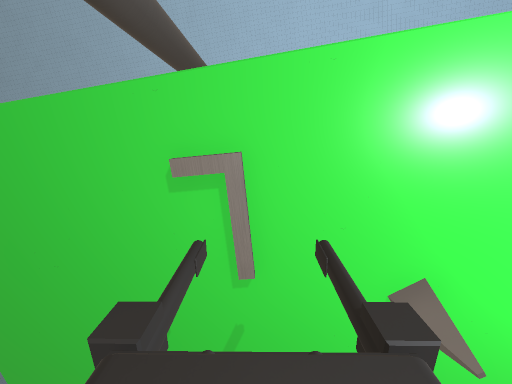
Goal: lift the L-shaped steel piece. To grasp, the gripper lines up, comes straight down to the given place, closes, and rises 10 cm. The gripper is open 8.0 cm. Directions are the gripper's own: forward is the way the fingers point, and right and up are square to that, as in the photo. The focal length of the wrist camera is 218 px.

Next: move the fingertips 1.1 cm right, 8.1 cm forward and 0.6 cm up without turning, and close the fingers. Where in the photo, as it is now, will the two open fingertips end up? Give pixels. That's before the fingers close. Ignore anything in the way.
(233, 204) and (307, 204)

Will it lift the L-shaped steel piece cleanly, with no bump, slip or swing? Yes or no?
No
